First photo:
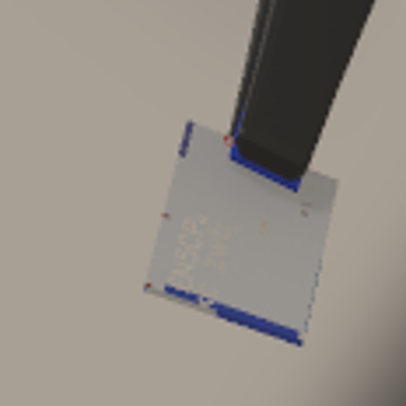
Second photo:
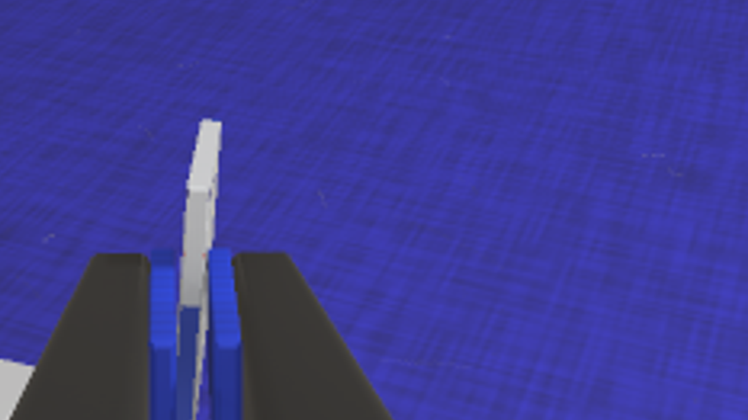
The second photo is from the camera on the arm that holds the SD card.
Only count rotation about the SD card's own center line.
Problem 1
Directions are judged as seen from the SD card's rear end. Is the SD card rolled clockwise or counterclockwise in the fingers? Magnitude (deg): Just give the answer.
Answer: Clockwise, 4°
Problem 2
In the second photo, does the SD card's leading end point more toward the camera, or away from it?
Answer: Away
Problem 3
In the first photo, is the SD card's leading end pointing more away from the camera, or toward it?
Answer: Toward
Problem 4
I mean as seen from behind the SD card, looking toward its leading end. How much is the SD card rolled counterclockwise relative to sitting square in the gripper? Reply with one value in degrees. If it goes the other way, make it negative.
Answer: -4
